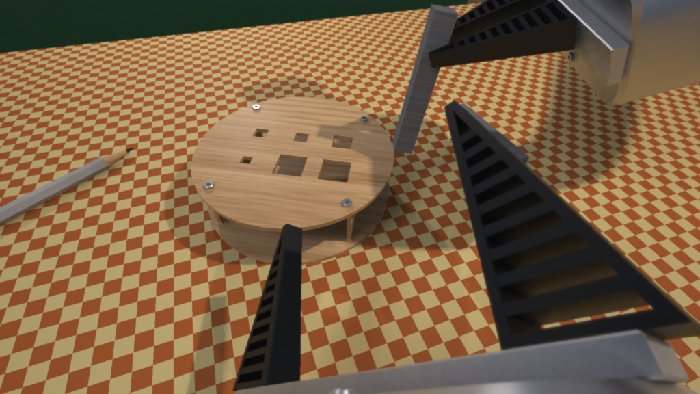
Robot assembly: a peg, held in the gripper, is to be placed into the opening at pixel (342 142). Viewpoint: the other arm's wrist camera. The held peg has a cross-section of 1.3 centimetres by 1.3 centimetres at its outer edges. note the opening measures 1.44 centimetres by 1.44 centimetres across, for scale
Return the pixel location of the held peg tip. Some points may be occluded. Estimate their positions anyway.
(402, 147)
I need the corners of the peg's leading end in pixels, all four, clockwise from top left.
(392, 141), (409, 143), (411, 153), (394, 151)
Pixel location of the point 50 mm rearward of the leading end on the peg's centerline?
(422, 82)
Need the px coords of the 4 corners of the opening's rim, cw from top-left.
(334, 135), (353, 137), (350, 149), (331, 147)
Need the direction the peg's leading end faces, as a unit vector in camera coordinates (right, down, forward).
[-0.15, 0.73, 0.66]
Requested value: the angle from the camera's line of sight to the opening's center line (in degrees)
52°
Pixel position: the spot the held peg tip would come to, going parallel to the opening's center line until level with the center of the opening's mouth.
(401, 149)
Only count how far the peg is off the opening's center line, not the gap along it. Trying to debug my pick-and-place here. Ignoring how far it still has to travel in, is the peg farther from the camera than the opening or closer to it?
Closer
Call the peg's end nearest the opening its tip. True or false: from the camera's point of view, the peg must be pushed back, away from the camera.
True
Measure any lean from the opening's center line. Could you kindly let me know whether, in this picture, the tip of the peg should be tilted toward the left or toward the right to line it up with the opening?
The tip should be tilted toward the right.
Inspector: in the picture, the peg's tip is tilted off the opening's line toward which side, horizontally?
Left
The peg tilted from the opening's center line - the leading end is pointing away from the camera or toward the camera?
toward
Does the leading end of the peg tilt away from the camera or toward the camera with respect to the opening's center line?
toward
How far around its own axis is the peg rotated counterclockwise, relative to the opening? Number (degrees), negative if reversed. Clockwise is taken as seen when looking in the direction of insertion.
7
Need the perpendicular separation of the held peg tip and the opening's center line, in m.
0.0447 m
